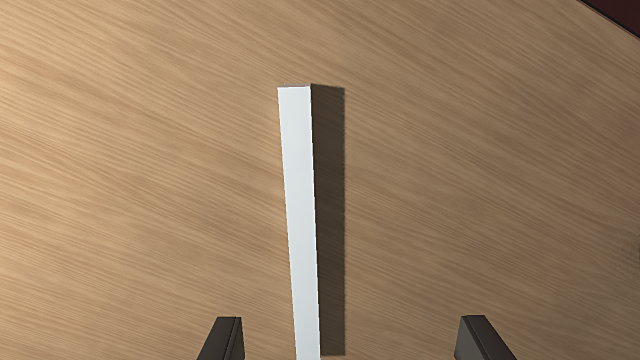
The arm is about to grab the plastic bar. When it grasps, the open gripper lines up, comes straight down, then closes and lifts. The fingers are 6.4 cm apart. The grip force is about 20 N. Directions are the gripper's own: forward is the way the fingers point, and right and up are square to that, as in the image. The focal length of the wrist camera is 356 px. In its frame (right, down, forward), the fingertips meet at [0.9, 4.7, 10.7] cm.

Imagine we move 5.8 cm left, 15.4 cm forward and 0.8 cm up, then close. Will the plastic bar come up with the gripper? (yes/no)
no
